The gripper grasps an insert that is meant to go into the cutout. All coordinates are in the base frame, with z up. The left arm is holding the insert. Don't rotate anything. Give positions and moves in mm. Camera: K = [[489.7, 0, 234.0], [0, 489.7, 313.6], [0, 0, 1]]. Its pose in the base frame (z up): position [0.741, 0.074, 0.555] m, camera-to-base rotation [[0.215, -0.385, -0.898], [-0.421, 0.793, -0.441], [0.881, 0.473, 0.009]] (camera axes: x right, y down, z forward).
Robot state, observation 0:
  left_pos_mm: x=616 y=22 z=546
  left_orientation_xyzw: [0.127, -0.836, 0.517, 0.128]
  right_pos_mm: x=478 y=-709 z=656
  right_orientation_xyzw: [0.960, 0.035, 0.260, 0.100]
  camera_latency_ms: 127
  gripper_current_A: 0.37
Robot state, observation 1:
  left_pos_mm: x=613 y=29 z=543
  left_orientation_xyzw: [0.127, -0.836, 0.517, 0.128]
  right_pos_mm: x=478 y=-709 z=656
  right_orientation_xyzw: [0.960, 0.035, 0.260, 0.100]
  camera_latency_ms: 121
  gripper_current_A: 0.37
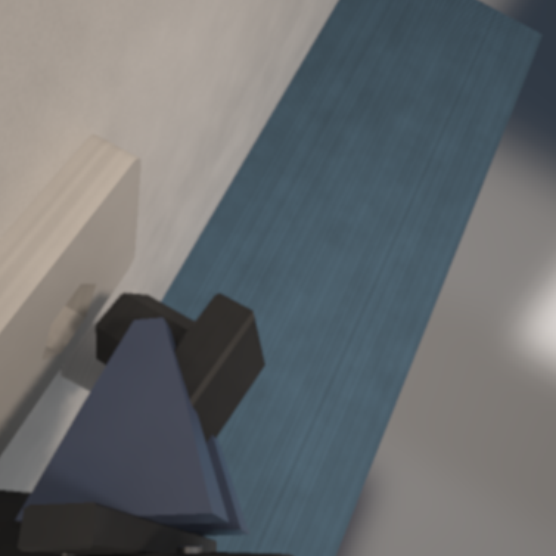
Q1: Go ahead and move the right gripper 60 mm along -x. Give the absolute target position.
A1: x=418 y=-709 z=656

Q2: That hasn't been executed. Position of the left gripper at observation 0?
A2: x=616 y=22 z=546

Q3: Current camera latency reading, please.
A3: 121 ms
